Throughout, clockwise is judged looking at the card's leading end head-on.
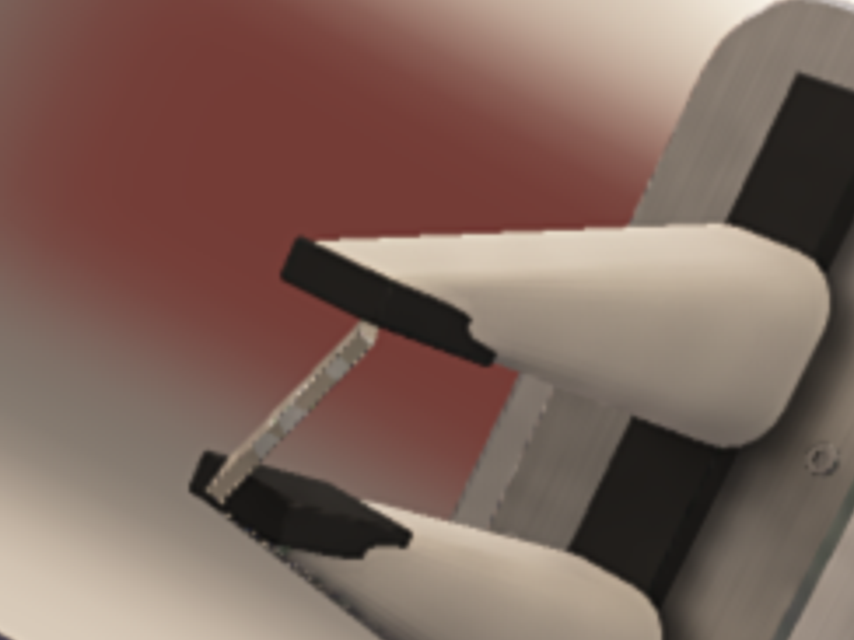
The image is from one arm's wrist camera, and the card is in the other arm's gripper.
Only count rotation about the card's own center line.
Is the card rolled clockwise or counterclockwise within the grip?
clockwise
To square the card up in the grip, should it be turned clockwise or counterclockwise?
counterclockwise
